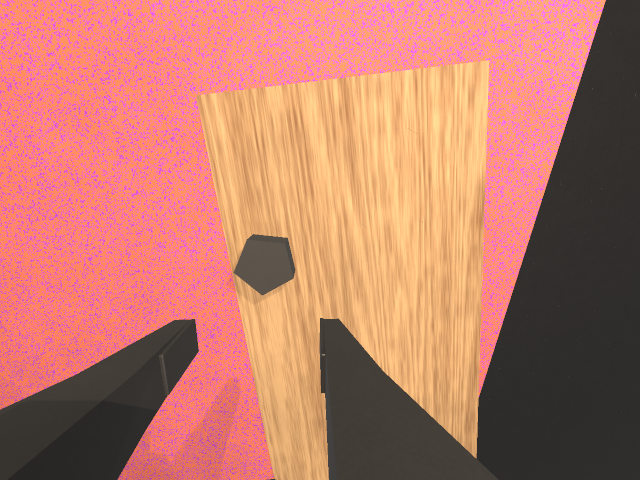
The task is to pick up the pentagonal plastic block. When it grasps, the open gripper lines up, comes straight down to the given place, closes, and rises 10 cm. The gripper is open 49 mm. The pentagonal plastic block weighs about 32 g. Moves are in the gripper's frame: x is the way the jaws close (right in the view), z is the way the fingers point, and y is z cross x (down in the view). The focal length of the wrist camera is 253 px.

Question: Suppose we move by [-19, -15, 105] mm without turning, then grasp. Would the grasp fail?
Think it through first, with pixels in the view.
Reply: Open fingertips: [231, 240] and [293, 240]
Their height above the table: 25 mm
Way in: clear.
Between the pads: nothing. They close 3 mm short of it.
Answer: Yes

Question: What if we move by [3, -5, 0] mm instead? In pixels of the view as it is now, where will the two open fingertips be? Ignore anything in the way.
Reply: [204, 324] and [327, 323]

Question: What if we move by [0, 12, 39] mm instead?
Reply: [230, 312] and [318, 312]

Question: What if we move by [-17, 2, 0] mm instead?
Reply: [154, 340] and [276, 339]
